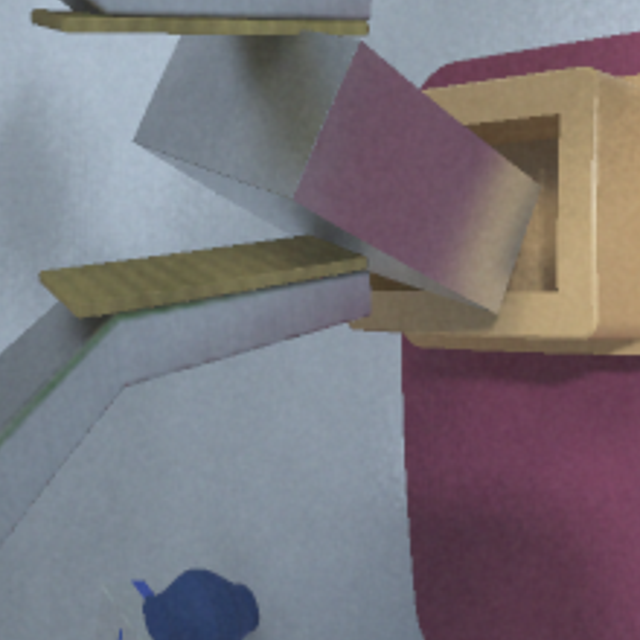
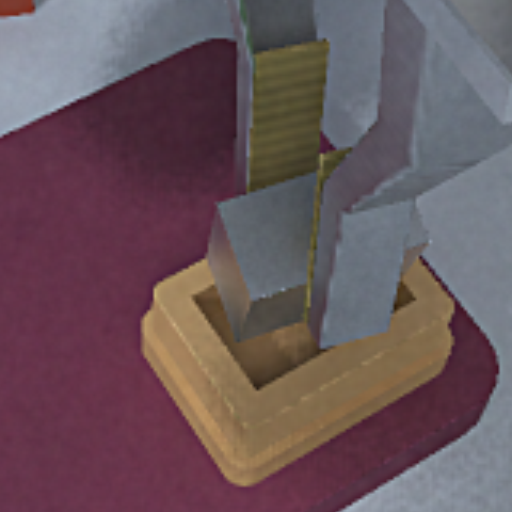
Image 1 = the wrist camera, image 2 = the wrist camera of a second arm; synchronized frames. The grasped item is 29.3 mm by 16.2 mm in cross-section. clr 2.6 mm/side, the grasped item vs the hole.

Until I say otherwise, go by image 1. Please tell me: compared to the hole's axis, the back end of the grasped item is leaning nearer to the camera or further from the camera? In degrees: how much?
6 degrees nearer

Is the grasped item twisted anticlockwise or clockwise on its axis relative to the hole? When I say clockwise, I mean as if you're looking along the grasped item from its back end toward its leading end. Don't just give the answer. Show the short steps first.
Across its leading end, its midline runs from (408, 284) to (452, 165)
Matched to the hole, that would run from (419, 286) to (442, 164)
So it's rolled about 12° clockwise
So: clockwise

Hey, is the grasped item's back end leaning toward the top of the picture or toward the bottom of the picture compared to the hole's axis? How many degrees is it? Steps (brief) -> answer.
Leading end at (430, 224)
30 mm back along its center line: (273, 120)
If it were straight, that would be at (237, 190)
The difference has a component of 75.3 px toward the top of the picture
At about 9.68 px/mm, that's 75.3 / 9.68 = 7.8 mm
Its back end leans asin(7.8 / 30) = 15° that way, so its leading end points toward the bottom of the picture
So: 15 degrees up

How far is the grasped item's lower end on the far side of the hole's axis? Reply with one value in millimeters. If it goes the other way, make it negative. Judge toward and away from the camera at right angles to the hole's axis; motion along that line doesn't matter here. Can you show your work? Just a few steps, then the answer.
Image 1: leading end at (430, 224), hole at (455, 207)
Image 2: leading end at (298, 274), hole at (304, 298)
Let g be the gap along the axis, d the offset away from image 1's camera, and s the offset downward in image 1
s ≈ 2.6 mm
In image 1 it looks 2.9 mm out along the axis: 0.7 g + 0.71 d - 0.01 s = 2.9
In image 2 it looks -1.7 mm across the axis (right is positive): 0.82 d - 0.58 s = -1.7
Solving: g = 4.4 mm, d = -0.2 mm
So: -0.2
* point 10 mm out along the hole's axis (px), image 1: (400, 197)
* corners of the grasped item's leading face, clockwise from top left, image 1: (374, 146), (542, 187), (498, 314), (331, 257)
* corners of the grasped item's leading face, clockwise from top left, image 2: (206, 257), (359, 207), (391, 291), (236, 343)
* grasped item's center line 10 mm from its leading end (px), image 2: (304, 261)
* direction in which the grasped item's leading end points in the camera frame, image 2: [-0.04, 0.28, 0.96]
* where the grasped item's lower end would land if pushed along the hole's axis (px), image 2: (296, 286)
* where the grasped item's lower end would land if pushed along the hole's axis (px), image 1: (454, 228)

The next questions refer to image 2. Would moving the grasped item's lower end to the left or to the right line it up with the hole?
right

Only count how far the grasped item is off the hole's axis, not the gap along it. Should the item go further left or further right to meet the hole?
right
